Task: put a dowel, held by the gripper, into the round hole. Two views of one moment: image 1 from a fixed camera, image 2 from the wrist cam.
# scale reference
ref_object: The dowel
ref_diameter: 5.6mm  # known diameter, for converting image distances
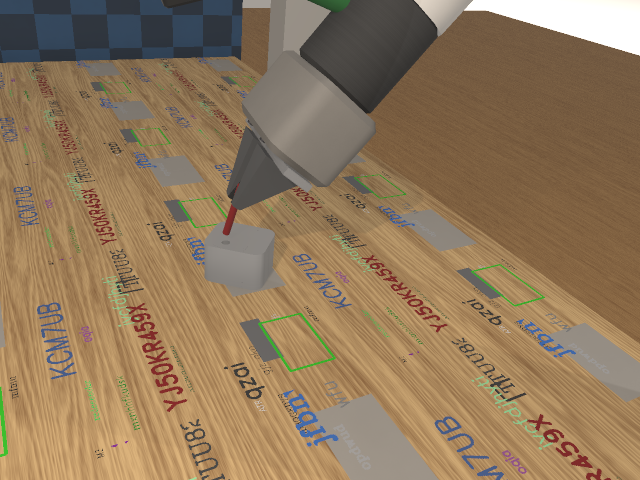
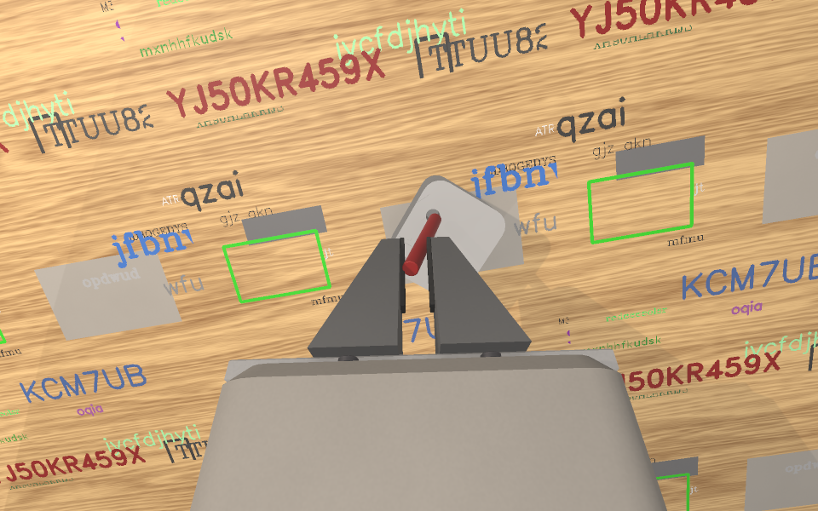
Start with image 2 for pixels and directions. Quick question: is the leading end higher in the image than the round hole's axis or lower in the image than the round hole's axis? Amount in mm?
0 mm
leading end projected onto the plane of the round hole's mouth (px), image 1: (225, 242)
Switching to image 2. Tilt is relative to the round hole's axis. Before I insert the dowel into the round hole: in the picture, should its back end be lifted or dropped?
Lifted
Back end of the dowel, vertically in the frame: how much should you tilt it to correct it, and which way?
10°, up
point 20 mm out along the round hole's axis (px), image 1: (226, 219)
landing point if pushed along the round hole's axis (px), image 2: (434, 216)
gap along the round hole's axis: 8 mm
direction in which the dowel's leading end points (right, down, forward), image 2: [0.23, -0.43, 0.87]
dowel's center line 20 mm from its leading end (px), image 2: (426, 237)
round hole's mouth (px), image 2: (432, 216)
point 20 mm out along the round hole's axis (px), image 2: (435, 224)
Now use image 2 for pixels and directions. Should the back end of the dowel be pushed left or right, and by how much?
Right, 13°
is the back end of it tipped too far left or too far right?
left
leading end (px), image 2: (435, 219)
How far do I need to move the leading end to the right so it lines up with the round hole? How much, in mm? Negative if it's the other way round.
-1
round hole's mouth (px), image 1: (225, 242)
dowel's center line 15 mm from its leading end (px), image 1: (230, 218)
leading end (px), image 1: (225, 233)
